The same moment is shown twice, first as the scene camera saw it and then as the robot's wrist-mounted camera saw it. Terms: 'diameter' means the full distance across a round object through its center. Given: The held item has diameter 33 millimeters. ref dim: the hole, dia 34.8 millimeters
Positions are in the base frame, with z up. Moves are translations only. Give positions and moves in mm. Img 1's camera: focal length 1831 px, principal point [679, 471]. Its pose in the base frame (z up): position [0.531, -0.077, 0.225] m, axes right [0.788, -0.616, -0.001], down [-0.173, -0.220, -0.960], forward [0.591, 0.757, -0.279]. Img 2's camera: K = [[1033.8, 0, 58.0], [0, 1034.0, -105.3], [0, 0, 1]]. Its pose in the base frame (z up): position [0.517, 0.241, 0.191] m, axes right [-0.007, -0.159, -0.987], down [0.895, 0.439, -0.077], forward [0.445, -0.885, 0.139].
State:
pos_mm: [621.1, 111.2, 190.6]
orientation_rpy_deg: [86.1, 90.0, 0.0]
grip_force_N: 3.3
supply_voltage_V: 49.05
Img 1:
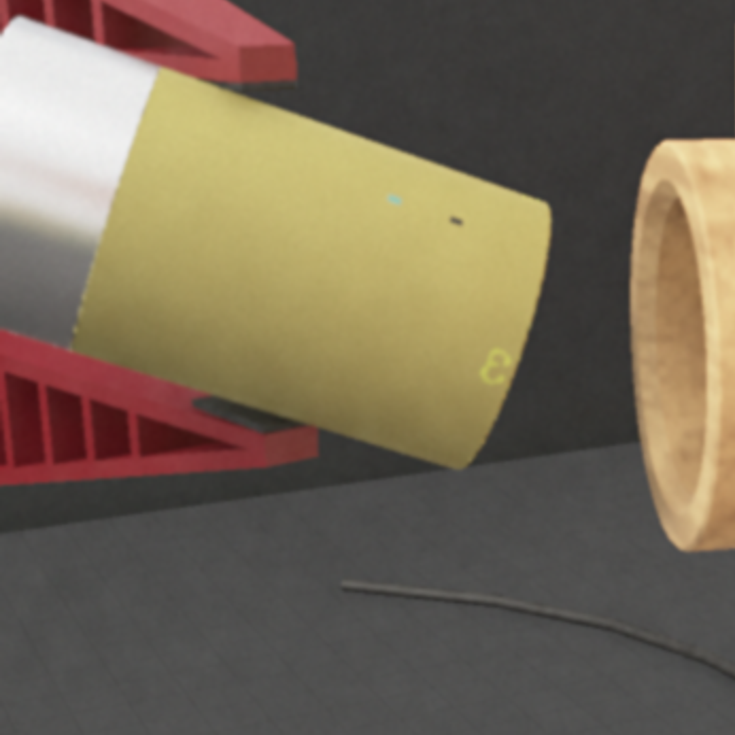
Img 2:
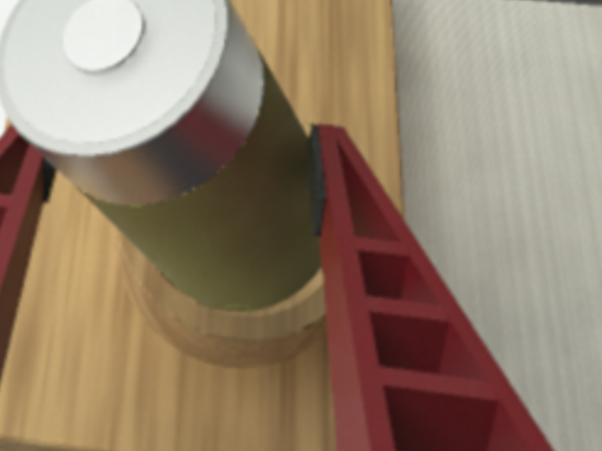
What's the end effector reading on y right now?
111.2 mm
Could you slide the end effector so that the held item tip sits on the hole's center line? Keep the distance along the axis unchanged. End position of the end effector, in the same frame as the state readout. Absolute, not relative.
[617.7, 104.1, 190.1]
